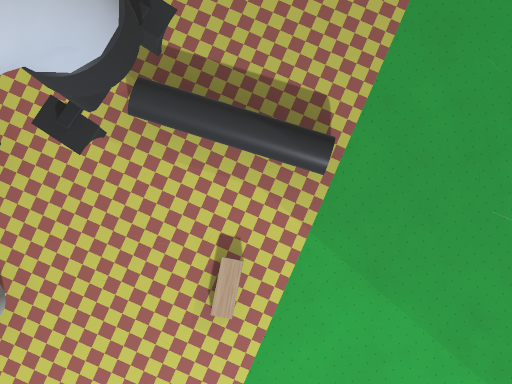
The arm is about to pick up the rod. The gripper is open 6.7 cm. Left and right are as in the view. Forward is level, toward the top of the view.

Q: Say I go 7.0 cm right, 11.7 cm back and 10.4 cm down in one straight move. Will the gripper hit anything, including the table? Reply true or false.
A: false
